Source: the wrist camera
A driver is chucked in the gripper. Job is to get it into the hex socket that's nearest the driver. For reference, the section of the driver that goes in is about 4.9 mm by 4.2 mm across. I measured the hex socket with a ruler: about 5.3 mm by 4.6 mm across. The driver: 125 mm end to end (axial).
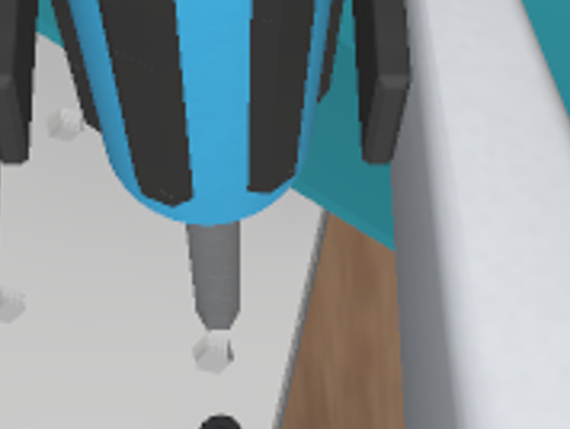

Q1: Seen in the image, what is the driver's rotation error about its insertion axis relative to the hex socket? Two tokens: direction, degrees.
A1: anticlockwise 14

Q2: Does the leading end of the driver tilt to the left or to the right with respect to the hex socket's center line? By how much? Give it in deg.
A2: 1 deg right

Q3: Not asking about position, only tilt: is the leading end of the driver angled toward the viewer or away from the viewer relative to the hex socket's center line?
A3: away

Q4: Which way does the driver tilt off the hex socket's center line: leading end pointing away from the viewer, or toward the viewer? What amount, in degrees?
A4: 10 deg away

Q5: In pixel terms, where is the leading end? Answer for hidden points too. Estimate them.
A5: [218, 312]

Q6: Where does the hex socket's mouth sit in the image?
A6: [213, 353]

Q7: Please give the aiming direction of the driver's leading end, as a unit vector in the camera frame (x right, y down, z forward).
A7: [0.02, 0.38, 0.92]

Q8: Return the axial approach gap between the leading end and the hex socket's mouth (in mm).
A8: 14.5

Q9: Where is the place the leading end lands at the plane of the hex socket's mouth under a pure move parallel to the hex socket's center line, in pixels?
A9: [216, 357]
